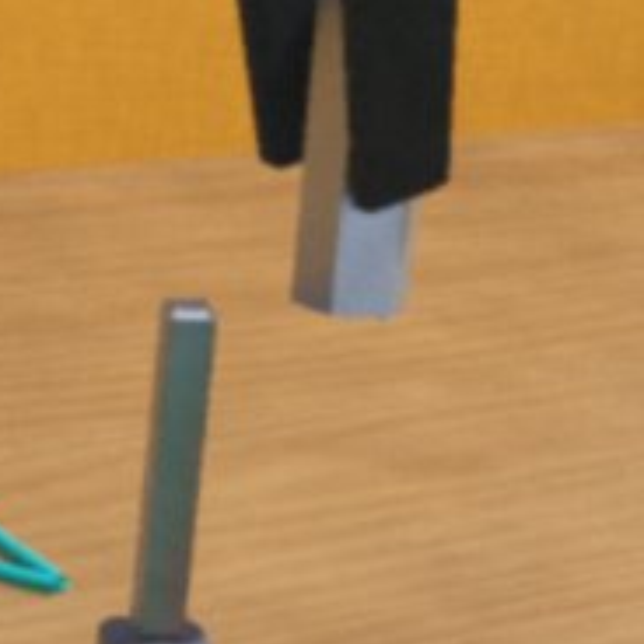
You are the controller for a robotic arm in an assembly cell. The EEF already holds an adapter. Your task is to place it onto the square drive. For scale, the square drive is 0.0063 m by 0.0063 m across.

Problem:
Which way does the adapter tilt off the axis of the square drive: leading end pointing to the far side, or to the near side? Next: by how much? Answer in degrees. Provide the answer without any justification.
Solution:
3 degrees to the near side

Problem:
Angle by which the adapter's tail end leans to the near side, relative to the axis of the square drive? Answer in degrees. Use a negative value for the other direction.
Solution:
-3

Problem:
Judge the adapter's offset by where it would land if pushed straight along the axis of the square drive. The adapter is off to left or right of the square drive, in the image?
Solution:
Right

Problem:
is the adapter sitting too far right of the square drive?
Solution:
yes

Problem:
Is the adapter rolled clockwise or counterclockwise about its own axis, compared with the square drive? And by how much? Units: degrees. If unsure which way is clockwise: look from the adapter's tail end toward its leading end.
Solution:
1 degree clockwise

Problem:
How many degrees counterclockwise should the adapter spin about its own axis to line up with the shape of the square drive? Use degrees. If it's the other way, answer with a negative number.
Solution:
1

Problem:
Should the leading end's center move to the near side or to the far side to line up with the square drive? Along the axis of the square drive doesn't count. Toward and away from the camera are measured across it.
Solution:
near side

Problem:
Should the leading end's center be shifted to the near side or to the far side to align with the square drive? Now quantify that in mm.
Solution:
5.2 mm to the near side

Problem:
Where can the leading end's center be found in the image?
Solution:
[348, 307]

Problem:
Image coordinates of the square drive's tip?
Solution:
[190, 303]

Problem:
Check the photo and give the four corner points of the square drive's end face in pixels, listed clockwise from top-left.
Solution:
[165, 297], [205, 299], [214, 310], [174, 308]

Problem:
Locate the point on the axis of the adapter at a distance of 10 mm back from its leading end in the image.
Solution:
[356, 231]

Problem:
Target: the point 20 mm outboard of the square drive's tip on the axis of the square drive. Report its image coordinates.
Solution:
[205, 152]

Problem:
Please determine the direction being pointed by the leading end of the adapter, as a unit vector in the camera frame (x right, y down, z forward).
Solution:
[-0.12, 0.96, 0.25]

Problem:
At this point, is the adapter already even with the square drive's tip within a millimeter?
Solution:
yes

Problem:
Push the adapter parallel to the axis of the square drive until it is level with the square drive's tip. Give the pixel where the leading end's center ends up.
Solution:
[348, 311]
